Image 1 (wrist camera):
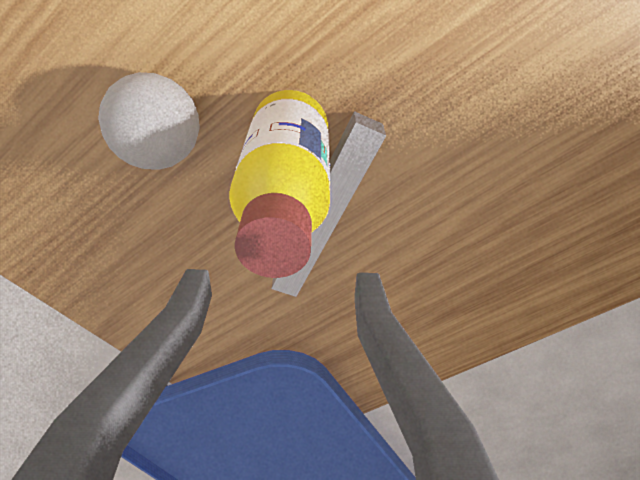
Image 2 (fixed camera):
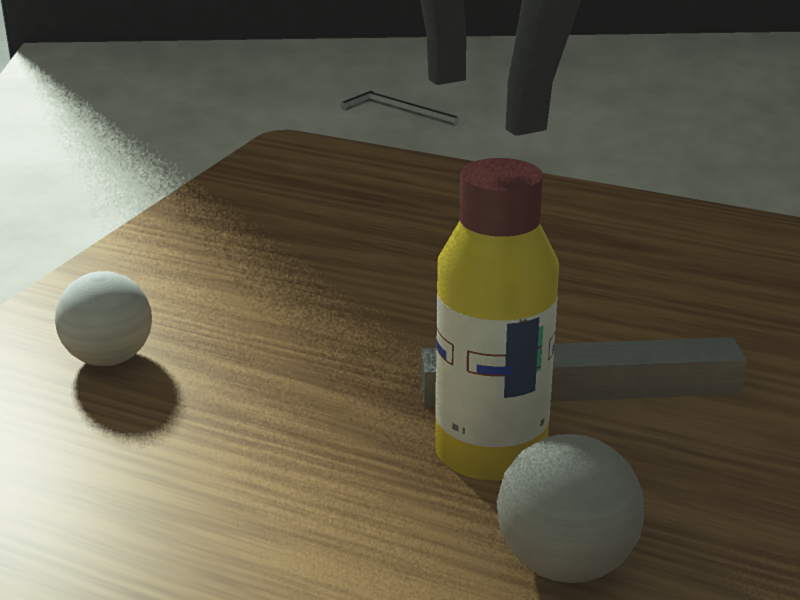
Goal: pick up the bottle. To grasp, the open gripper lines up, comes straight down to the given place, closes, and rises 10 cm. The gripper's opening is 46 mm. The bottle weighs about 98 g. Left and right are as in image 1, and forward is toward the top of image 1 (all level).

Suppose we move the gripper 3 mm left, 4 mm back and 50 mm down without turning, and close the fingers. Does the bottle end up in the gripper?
Yes
